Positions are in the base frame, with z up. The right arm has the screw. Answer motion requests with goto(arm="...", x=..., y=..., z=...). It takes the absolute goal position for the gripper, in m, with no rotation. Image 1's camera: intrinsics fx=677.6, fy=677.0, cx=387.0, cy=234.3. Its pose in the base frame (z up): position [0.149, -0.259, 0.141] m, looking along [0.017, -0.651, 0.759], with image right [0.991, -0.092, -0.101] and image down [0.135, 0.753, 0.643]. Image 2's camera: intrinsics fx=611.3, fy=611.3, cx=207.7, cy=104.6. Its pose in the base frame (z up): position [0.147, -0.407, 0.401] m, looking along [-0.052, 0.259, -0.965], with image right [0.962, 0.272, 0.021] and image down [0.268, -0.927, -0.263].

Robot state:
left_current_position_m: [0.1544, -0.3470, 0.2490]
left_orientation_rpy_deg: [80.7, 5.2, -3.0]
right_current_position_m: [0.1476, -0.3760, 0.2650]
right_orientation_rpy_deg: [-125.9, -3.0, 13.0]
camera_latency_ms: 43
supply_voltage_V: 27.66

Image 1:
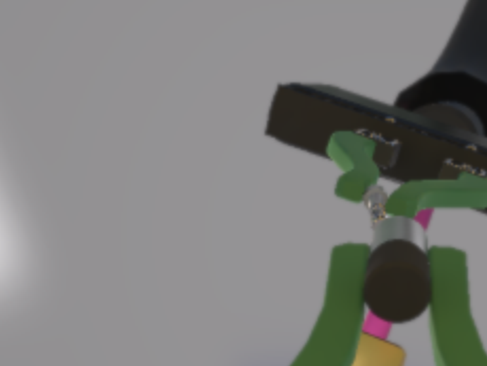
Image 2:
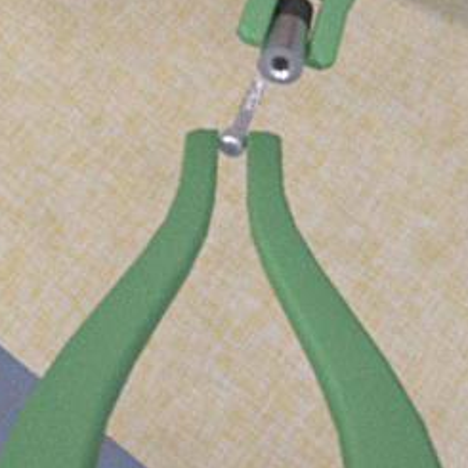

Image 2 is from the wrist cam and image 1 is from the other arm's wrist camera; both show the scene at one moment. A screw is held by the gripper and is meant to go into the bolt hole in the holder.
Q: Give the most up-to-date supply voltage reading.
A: 27.66 V
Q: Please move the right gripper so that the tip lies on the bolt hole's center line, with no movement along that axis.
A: goto(arm="right", x=0.1519, y=-0.3759, z=0.2651)
